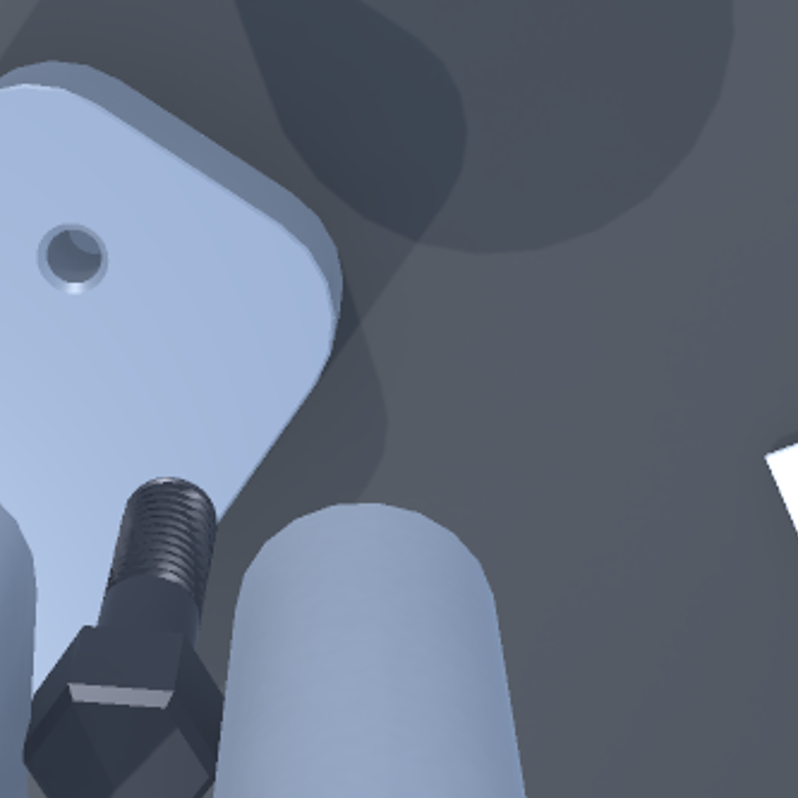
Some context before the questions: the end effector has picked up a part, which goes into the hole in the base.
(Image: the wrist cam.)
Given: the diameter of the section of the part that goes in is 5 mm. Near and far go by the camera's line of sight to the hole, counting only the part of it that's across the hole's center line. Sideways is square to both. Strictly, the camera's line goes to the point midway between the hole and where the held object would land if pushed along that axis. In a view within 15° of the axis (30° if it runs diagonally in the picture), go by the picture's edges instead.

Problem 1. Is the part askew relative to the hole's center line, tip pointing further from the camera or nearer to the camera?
nearer
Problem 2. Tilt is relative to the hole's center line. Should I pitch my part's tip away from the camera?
Yes.
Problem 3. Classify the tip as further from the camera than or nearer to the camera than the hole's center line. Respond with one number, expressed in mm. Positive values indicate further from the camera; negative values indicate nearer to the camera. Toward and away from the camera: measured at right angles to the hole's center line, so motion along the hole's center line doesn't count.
-19
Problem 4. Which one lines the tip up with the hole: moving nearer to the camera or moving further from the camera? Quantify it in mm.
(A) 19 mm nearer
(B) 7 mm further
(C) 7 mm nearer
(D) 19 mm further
D
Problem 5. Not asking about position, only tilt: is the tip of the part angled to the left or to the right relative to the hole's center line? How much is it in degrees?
left, 6°
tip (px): (171, 515)
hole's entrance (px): (72, 258)
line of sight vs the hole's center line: 19°
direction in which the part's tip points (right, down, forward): [0.09, -0.40, 0.91]
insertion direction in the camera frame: [0.13, -0.27, 0.96]
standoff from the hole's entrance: 83 mm
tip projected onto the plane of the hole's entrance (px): (301, 164)
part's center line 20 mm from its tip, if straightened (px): (105, 694)
